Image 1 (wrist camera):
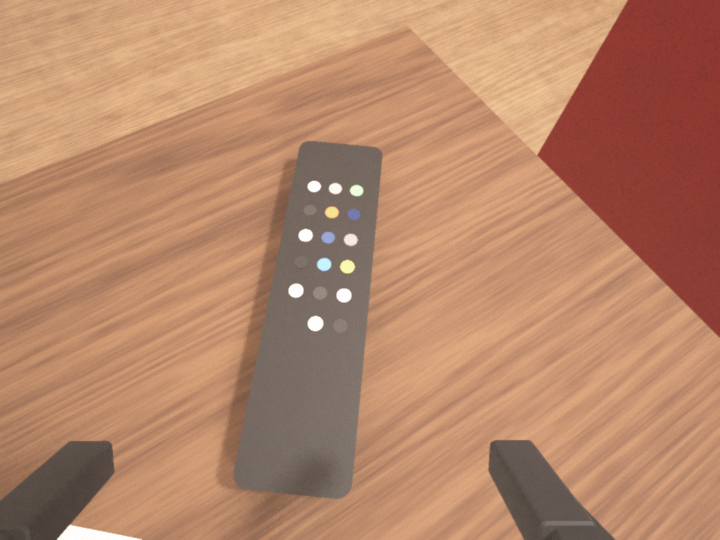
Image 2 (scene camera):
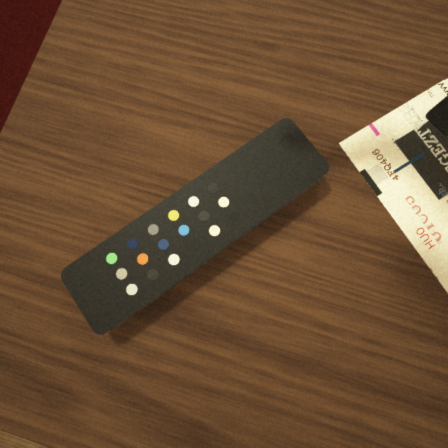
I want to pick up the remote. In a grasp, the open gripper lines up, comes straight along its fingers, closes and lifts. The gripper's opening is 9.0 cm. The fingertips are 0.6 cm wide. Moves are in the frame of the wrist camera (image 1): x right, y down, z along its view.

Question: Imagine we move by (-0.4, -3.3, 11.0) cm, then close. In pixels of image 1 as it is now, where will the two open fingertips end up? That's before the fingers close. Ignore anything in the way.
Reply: (232, 293) and (415, 294)

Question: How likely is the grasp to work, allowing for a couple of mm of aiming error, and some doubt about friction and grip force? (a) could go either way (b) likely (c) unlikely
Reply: a
